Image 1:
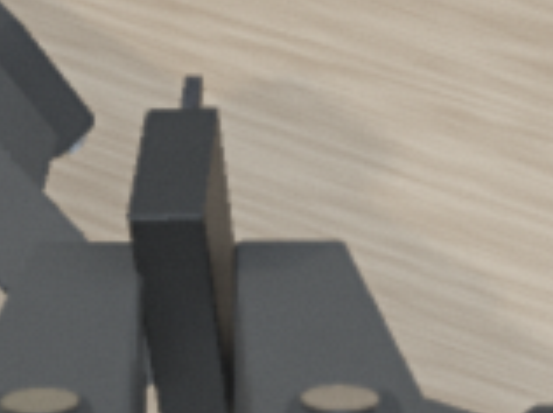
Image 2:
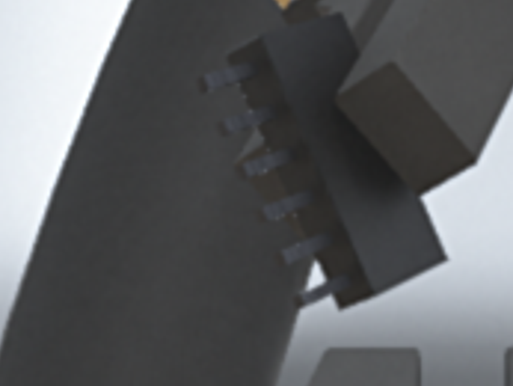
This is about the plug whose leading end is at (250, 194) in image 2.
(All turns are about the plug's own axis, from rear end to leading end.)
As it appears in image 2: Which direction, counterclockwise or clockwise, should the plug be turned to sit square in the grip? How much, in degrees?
6° counterclockwise

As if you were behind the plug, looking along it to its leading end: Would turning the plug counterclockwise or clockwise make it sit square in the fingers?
clockwise

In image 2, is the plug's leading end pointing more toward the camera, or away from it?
toward

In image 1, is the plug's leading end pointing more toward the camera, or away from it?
away
